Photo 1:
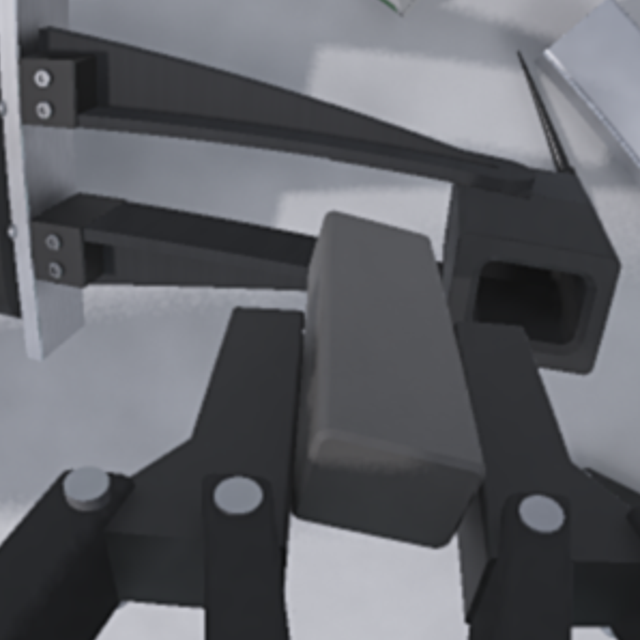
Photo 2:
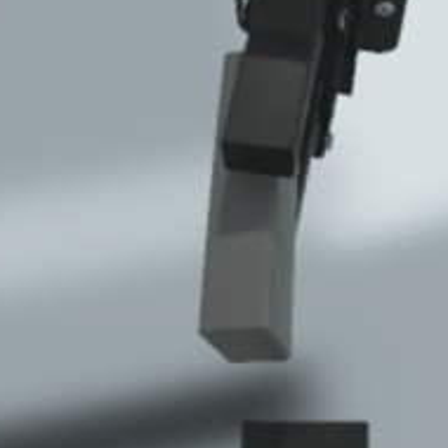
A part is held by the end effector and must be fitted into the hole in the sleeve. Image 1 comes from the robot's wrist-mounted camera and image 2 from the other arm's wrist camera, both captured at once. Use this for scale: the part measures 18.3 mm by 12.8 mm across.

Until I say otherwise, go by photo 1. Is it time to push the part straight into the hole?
No. Tilt the part's back end 7° to the left, pivoting on its tip. Turn it 10° anticlockwise, as seen from its back end. Move the part 28 mm to the right and 15 mm away from the viewer. Then push it straight in.
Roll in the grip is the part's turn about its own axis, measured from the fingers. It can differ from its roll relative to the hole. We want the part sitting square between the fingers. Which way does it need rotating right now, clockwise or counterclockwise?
It needs rotating counterclockwise, by 12°.
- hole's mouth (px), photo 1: (529, 307)
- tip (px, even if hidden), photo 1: (369, 255)
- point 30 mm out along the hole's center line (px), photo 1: (545, 394)
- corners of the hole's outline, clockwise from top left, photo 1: (483, 261), (591, 280), (573, 351), (469, 333)
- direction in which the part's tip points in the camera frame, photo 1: [0.09, -0.58, 0.81]
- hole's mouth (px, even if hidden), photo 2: (306, 425)
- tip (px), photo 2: (246, 349)
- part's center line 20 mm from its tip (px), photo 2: (252, 245)
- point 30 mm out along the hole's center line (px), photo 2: (307, 289)
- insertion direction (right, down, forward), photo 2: [-0.01, 0.99, -0.13]
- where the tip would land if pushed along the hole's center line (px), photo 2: (245, 413)
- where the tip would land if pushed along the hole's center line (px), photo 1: (375, 230)
